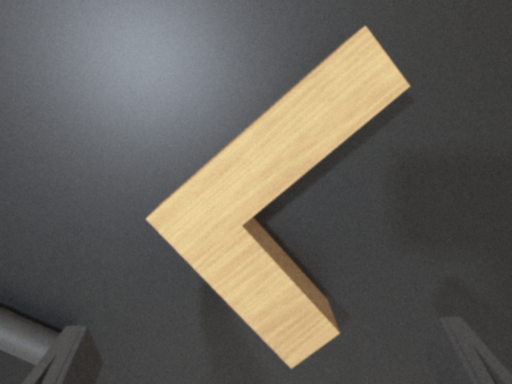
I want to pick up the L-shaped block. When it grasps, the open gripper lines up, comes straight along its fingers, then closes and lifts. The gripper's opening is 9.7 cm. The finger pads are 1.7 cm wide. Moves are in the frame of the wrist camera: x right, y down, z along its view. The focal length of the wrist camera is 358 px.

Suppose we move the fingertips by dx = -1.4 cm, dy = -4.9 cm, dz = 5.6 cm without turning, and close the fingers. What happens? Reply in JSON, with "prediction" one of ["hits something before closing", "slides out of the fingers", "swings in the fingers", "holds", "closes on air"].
{"prediction": "holds"}
